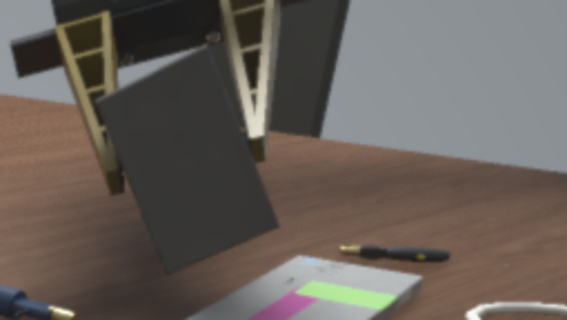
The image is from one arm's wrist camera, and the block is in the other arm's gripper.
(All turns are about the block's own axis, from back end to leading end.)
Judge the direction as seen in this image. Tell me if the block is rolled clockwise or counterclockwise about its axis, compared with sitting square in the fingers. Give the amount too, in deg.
Counterclockwise, 13 degrees
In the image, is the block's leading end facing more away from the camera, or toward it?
Toward
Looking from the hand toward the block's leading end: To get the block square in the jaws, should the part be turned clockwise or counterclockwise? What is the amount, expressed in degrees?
Counterclockwise, 13 degrees
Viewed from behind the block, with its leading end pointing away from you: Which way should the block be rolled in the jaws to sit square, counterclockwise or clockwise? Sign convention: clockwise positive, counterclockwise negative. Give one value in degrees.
-13
